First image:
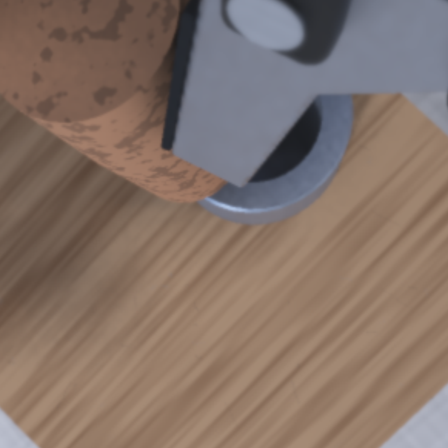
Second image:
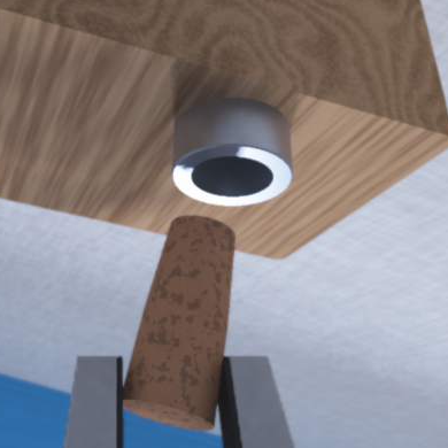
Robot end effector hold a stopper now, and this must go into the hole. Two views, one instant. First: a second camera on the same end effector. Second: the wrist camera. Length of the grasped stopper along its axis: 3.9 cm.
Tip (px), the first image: x=187, y=146
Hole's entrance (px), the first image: x=256, y=117
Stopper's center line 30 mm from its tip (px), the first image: x=109, y=55
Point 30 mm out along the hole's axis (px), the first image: x=251, y=37
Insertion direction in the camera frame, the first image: [0.18, -0.05, 0.98]
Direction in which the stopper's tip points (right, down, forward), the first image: [0.32, 0.01, 0.95]
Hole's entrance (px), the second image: x=231, y=177
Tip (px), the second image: x=202, y=231
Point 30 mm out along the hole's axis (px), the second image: x=232, y=315
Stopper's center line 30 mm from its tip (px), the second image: x=175, y=368
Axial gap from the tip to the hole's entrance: 8.9 mm
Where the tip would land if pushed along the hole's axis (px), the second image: x=203, y=195
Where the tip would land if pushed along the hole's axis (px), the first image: x=193, y=161
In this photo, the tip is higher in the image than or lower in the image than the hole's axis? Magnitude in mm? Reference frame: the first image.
Lower, 5.7 mm
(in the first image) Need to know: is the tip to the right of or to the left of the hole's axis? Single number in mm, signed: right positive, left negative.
-8.5
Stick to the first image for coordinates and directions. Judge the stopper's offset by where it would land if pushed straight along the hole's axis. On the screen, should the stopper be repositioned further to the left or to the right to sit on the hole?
It should be repositioned further to the right.
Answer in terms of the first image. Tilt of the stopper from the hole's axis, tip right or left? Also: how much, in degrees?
Right, 9°
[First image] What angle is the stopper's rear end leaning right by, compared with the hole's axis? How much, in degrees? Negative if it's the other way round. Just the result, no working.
-9
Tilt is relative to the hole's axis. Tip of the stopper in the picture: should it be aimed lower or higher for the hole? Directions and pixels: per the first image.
higher
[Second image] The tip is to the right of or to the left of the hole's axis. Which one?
Left
